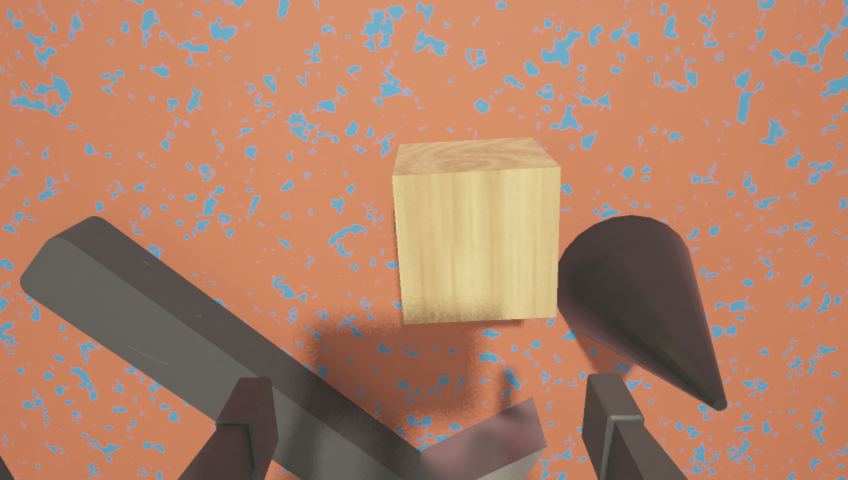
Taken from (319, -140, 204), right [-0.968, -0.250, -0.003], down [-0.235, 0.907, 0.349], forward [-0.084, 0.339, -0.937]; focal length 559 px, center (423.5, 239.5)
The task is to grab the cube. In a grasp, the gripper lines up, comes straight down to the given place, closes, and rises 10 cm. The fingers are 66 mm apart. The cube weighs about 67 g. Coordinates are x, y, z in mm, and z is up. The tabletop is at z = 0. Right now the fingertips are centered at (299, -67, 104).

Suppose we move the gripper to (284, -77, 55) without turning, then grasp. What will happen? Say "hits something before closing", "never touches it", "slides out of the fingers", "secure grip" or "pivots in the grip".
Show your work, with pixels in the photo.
Open fingertips: (373, 285) and (598, 282)
Their height above the table: 55 mm
Way in: clear.
Between the pads: nothing. They close 7 mm short of it.
Answer: never touches it

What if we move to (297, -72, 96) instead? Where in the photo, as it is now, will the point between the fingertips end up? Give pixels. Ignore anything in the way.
(442, 366)
